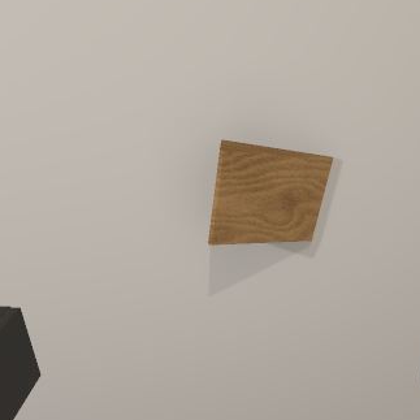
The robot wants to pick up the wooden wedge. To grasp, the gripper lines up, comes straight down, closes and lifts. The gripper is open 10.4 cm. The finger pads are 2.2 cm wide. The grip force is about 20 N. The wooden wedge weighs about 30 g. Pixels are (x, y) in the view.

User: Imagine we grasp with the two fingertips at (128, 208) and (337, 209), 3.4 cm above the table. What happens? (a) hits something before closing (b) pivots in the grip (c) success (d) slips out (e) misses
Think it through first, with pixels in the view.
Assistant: Way in: clear.
Between the pads: nothing. They close 0.5 cm short of it.
Answer: e
